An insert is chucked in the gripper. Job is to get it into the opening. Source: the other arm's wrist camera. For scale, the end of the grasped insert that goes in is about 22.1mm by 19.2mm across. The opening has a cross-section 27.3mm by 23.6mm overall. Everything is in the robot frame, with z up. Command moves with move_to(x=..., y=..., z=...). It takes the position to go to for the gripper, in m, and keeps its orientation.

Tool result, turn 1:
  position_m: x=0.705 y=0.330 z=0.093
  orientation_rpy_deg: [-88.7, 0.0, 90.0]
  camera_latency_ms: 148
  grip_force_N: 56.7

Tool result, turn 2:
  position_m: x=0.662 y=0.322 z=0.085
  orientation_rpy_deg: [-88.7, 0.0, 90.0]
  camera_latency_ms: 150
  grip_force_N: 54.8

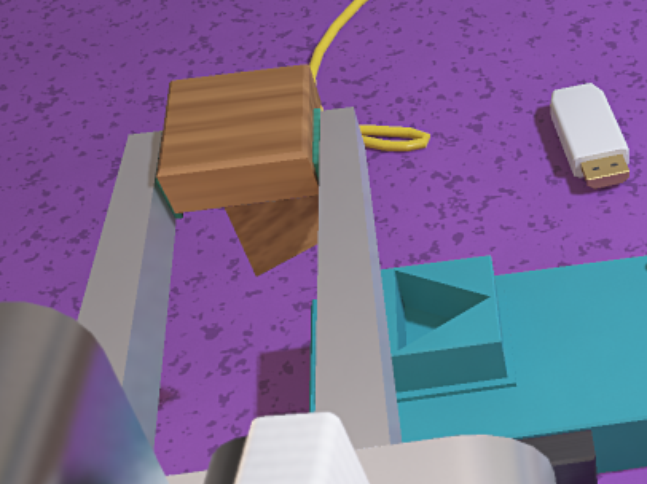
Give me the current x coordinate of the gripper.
0.662 m
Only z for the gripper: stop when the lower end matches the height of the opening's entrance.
move_to(x=0.662, y=0.322, z=0.066)
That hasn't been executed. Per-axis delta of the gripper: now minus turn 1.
x=-0.043 y=-0.008 z=-0.008
